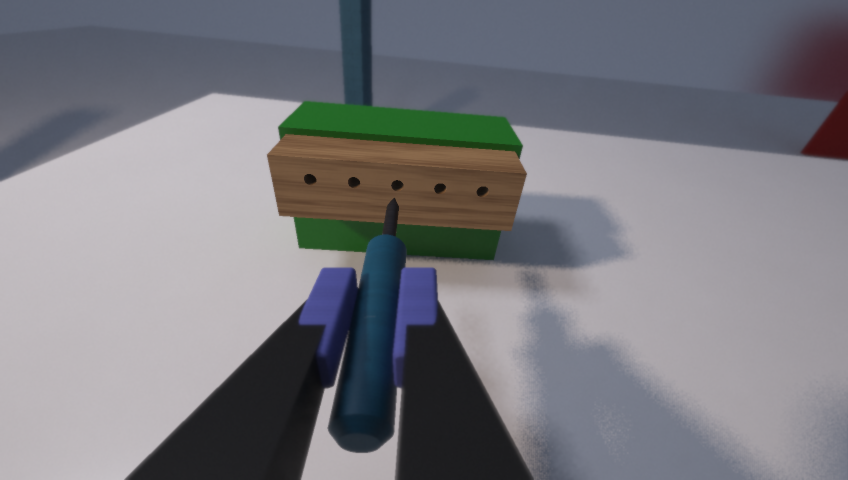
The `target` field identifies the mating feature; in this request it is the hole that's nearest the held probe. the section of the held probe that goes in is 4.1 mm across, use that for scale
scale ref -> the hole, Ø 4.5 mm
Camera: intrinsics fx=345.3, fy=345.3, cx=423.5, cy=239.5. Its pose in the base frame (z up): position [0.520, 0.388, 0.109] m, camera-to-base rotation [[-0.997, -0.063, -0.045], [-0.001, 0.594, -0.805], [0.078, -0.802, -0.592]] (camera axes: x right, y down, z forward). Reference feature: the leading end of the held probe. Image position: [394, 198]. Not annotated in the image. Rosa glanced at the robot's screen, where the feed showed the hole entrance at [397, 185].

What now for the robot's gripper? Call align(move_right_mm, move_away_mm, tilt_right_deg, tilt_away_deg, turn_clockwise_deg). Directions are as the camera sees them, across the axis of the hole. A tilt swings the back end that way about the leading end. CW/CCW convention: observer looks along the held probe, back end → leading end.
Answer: align(0.5, -0.1, 0, 0, 0)
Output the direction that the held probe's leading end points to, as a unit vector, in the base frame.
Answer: [0.00, -1.00, 0.00]
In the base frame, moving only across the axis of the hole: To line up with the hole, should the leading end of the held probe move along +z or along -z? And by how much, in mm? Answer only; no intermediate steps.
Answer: 0.0 mm
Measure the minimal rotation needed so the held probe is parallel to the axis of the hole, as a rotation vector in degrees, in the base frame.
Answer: [0, 0, 0]
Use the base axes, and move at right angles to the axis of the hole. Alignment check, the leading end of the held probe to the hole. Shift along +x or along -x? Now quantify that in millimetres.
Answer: 0.5 mm -x
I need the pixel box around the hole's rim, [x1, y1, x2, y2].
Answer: [391, 180, 403, 191]
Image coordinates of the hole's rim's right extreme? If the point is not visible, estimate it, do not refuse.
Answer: [403, 186]
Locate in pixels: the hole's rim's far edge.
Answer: [396, 191]
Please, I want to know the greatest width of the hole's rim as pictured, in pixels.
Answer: 12
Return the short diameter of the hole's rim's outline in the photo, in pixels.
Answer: 11
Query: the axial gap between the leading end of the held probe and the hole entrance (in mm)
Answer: 9.4
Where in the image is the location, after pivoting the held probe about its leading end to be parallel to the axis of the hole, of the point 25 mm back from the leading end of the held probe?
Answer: [388, 241]
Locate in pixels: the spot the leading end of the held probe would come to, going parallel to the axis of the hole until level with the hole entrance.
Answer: [396, 185]
